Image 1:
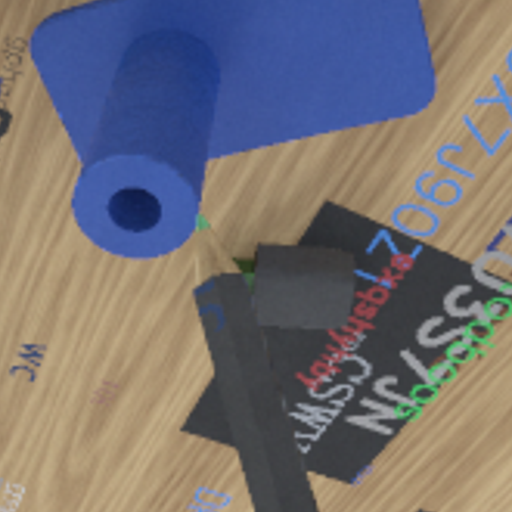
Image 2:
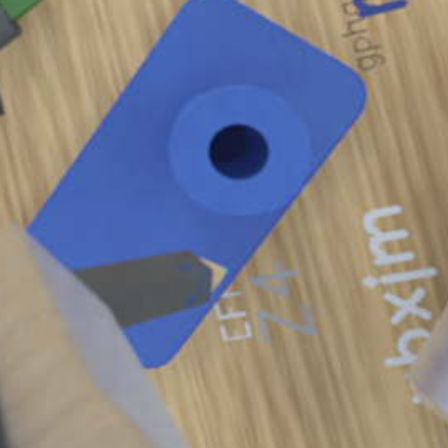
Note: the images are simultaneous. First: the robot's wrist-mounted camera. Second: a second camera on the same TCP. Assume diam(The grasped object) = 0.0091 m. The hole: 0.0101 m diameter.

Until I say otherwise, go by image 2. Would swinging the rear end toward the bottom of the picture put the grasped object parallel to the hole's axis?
yes
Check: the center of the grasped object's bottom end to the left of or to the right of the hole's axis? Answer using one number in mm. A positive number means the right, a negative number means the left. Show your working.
Leading end at [223, 270], hole at [238, 152]
Gap along the axis ≈ 17.8 mm
Pushed straight in, it lands at [217, 251]
Its miss has a component of 20.3 px to the left
Scale that way ≈ 6.02 px/mm
Offset = 20.3 / 6.02 = 3.4 mm
=> -3.4
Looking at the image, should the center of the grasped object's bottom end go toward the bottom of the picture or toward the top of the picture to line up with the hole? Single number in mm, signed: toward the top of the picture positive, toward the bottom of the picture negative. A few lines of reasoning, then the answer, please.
Leading end at [223, 270], hole at [238, 152]
Gap along the axis ≈ 17.8 mm
Pushed straight in, it lands at [217, 251]
Its miss has a component of 100.0 px toward the bottom of the picture
Scale that way ≈ 5.58 px/mm
Offset = 100.0 / 5.58 = 17.9 mm
=> +17.9
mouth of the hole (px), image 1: [134, 210]
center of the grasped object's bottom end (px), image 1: [200, 215]
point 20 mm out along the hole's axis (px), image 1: [118, 280]
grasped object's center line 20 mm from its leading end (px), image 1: [231, 322]
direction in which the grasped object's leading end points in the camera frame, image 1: [-0.29, -0.89, 0.36]
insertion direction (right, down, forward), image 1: [-0.01, -0.75, 0.66]
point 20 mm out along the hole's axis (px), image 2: [248, 159]
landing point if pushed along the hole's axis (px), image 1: [209, 156]
